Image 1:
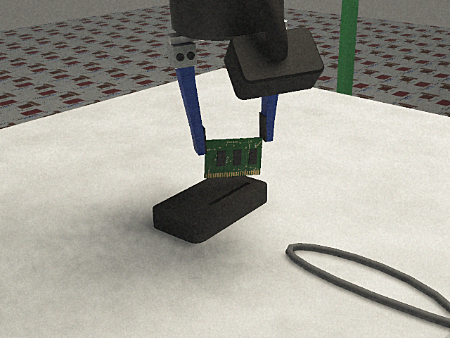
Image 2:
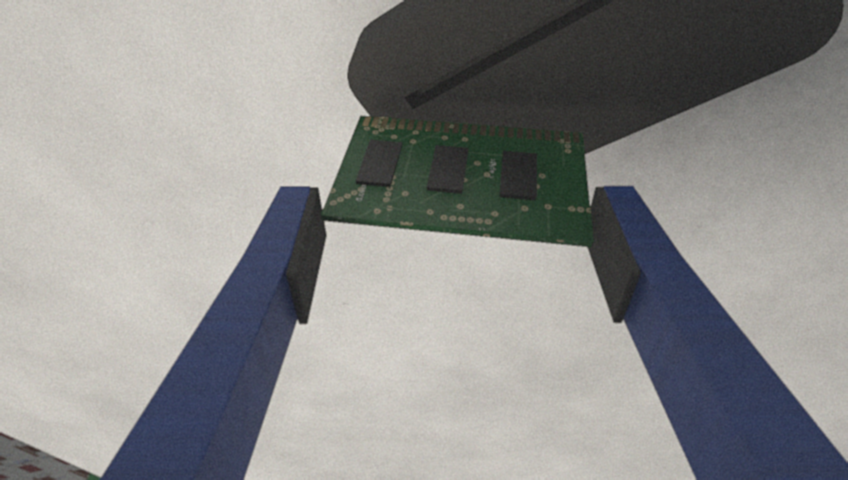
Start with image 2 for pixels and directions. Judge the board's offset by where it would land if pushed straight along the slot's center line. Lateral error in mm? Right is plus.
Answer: -9.6 mm

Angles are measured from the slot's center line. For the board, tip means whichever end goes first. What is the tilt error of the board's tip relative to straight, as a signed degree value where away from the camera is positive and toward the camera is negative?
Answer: -3°

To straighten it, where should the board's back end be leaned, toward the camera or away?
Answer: It should be leaned toward the camera.

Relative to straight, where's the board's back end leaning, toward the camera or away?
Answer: It's leaning away from the camera.

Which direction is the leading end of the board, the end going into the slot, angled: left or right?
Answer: right

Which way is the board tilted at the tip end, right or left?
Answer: Right

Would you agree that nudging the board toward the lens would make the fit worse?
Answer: No

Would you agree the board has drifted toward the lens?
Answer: No

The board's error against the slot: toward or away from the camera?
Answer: Away

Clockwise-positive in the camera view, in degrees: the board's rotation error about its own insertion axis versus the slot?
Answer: 32°

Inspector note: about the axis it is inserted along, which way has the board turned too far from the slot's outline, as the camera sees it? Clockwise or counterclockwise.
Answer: clockwise

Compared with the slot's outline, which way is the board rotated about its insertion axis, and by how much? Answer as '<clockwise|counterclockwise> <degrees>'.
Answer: clockwise 32
